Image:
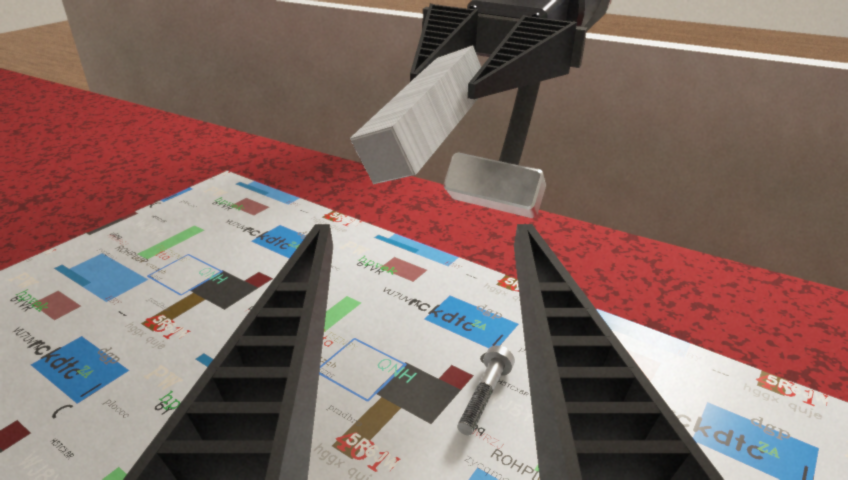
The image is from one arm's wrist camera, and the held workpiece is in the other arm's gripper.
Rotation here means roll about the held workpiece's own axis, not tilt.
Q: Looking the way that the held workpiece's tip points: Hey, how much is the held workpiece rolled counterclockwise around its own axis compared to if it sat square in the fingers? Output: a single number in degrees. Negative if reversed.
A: -26
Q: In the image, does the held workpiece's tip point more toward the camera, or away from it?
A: Toward
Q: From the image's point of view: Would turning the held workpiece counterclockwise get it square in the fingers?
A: No
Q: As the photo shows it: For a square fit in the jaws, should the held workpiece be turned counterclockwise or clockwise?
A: Clockwise
